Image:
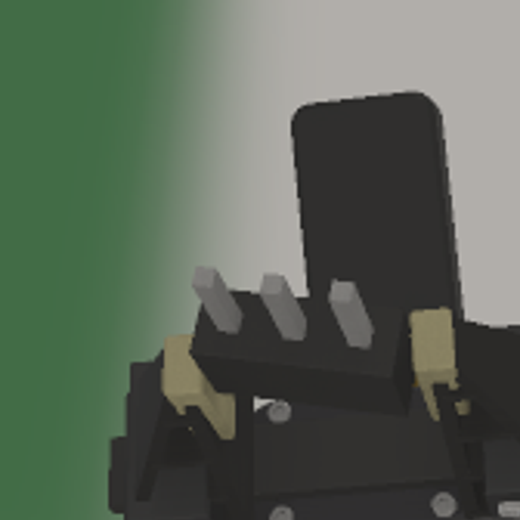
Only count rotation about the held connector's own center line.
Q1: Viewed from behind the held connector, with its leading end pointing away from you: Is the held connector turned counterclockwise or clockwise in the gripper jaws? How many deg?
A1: 13 degrees counterclockwise
